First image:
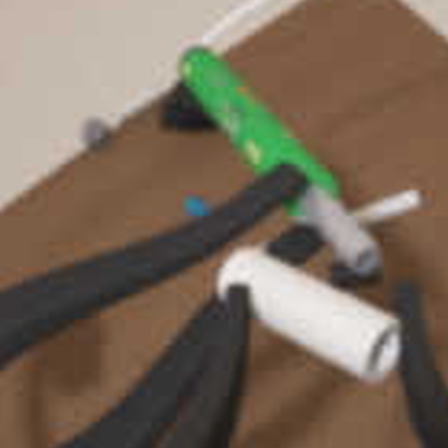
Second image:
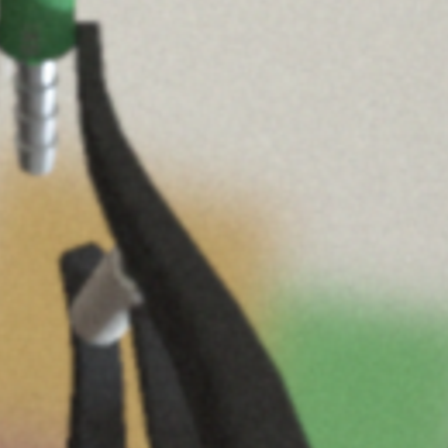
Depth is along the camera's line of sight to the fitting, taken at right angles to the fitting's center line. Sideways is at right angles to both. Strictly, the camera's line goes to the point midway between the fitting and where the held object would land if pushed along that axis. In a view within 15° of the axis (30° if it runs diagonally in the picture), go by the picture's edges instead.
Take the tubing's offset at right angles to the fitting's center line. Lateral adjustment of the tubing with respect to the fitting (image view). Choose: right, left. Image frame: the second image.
Left
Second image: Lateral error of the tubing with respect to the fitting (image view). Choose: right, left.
Right
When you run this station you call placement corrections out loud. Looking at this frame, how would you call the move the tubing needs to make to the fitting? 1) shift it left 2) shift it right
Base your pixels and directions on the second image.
1
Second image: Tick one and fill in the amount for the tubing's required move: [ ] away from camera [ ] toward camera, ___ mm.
Away from camera, 22.9 mm
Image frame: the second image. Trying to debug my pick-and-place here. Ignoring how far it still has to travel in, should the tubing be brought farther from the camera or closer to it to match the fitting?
Farther
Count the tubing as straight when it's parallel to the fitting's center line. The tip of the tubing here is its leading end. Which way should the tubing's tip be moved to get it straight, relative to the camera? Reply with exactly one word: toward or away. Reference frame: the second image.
away
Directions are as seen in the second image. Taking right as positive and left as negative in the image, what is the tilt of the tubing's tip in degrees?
11°
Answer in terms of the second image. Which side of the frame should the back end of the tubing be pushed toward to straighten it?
Right
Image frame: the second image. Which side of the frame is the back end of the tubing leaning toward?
Left
